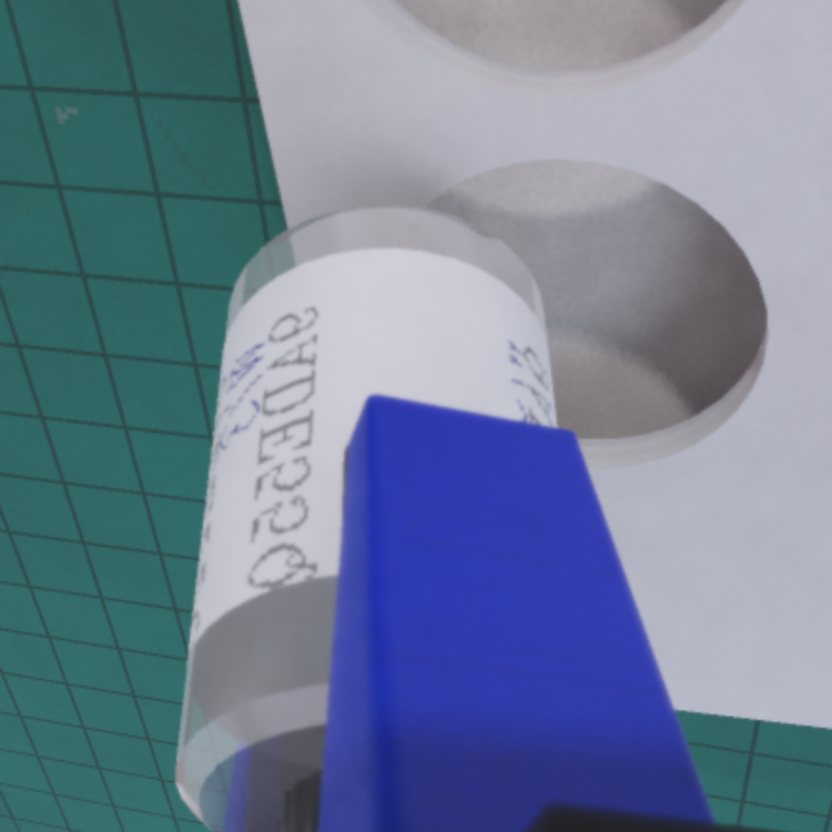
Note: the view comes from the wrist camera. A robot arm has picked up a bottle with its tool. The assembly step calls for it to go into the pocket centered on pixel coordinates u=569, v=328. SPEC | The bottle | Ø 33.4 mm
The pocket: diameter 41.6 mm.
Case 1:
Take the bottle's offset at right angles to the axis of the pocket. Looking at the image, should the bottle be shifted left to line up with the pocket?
No
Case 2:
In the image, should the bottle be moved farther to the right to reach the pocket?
Yes
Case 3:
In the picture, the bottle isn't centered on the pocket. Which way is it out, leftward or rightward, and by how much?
Leftward, 19 mm
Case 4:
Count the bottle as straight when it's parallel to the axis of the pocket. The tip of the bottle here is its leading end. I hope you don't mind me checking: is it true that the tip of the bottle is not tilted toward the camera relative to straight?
No
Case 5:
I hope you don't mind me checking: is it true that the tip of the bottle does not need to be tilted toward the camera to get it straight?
Yes
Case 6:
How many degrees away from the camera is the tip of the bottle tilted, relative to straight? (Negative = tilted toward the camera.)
-4°
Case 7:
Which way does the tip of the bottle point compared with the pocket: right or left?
Left
